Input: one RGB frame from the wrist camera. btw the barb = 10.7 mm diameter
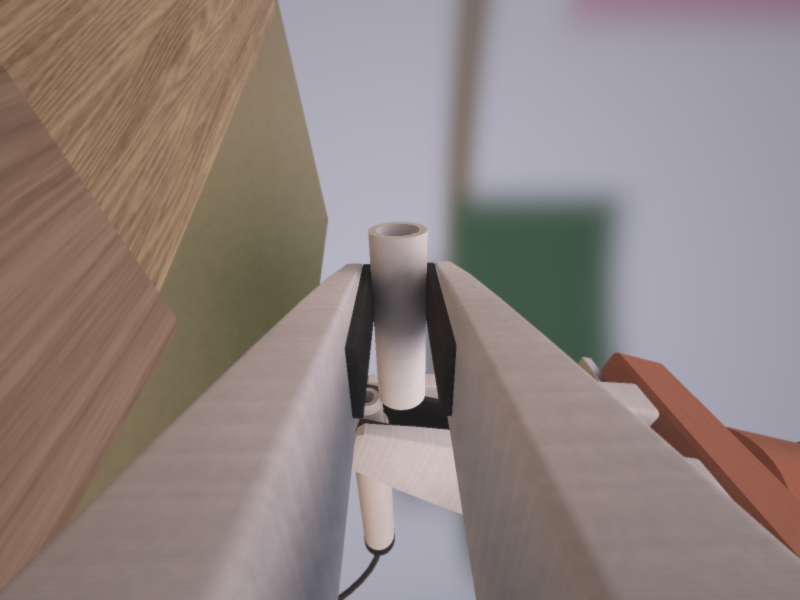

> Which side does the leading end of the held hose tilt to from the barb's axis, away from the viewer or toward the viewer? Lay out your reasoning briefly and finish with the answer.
If it were straight, the held hose would be seen about 45° from end-on
It's seen about 48° from end-on
Its tail end leans 48 - 45 = 3° away from the viewer, so its leading end points toward the viewer
Final answer: Toward
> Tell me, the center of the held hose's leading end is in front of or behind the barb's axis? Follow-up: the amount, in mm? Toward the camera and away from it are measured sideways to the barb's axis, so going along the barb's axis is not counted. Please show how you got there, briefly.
Leading end at [401, 393], barb at [366, 396]
Gap along the axis ≈ 3.0 mm
Pushed straight on, it lands at [401, 400]
Its miss has a component of 6.0 px toward the viewer
Scale that way ≈ 2.25 px/mm
Offset = 6.0 / 2.25 = 2.7 mm
Final answer: In front, 2.7 mm
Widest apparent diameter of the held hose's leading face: 46 px
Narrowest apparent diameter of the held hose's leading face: 32 px
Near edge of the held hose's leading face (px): [403, 410]
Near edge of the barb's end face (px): [366, 406]
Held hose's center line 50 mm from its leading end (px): [398, 245]
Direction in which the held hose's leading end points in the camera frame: [0.02, 0.89, 0.46]
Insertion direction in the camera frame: [0.02, 0.86, 0.50]
